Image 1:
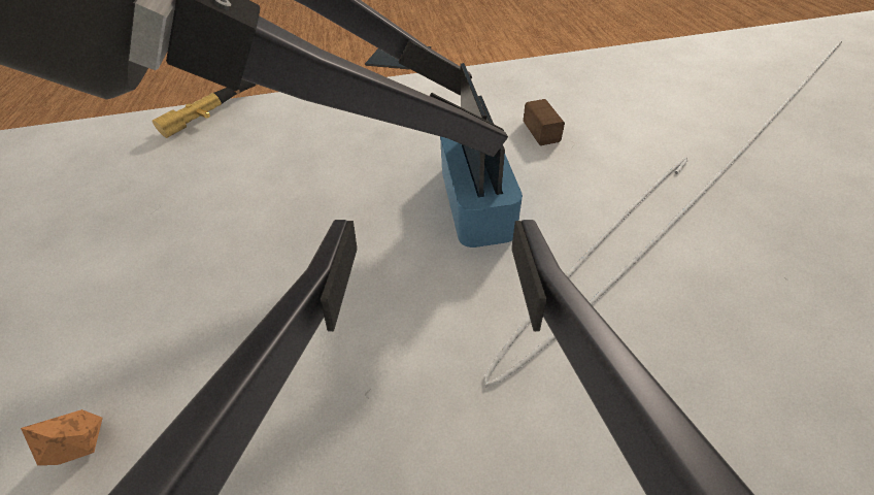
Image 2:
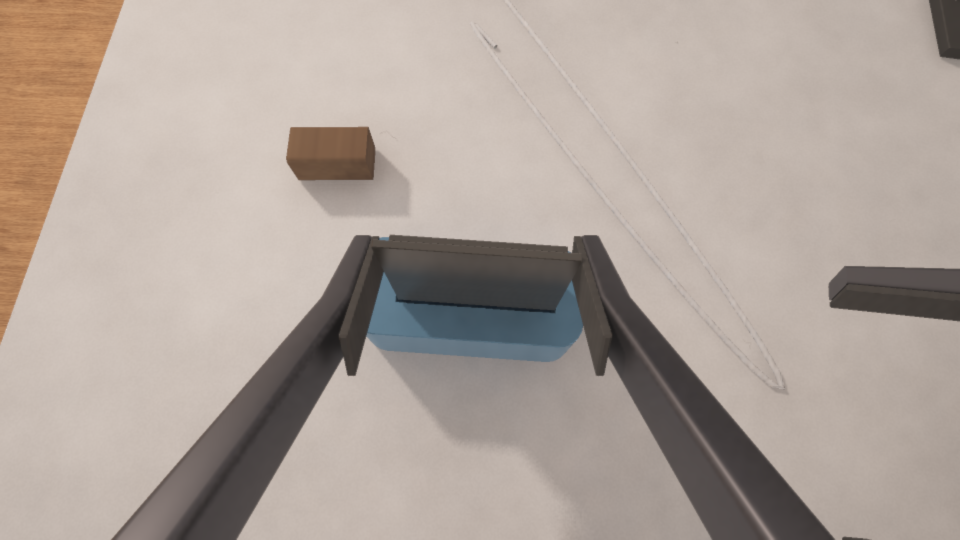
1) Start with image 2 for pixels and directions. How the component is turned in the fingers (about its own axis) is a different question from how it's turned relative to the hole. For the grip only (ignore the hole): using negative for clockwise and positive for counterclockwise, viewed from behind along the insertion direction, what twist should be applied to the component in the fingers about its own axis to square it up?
4°
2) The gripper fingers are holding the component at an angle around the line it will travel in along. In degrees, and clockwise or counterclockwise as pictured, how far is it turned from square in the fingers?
4 degrees, clockwise
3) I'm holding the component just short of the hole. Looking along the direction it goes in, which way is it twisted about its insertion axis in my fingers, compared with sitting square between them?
Clockwise
